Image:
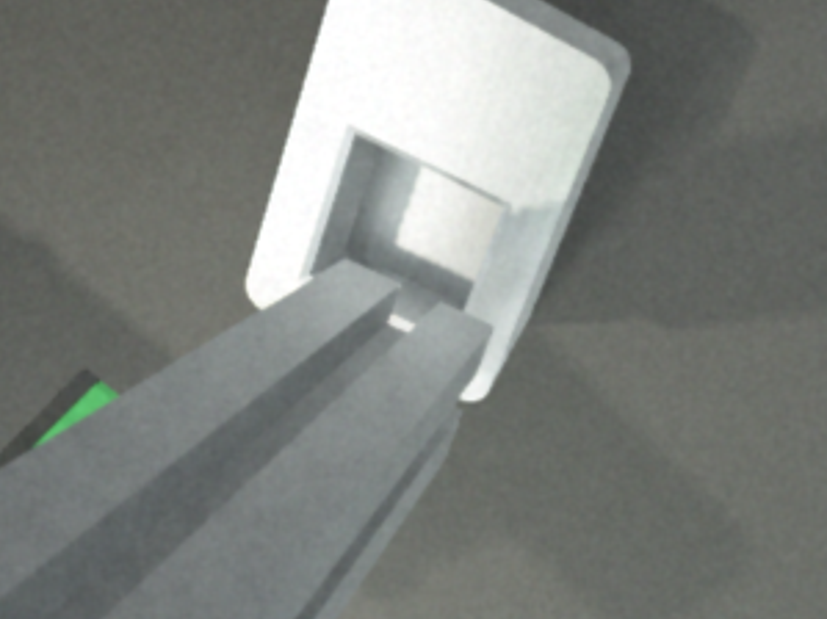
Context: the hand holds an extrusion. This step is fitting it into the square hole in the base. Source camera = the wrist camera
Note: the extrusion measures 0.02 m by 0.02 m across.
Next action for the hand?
Move the extrusion 1.5 mm left and 11.8 mm toward the top of the picture. Then guide it straight in.
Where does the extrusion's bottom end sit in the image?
[397, 361]
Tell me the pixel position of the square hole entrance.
[403, 243]
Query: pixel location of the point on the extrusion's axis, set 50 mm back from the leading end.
[263, 495]
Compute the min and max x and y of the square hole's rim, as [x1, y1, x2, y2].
[306, 134, 502, 344]
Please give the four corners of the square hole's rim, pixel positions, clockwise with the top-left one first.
[352, 134], [502, 208], [450, 344], [306, 277]
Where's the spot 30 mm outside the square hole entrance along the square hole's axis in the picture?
[345, 292]
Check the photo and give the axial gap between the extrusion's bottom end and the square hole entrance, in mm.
18.1 mm
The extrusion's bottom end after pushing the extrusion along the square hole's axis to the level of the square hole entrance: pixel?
[426, 327]
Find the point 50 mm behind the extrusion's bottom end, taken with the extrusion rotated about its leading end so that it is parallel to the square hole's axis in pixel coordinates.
[276, 507]
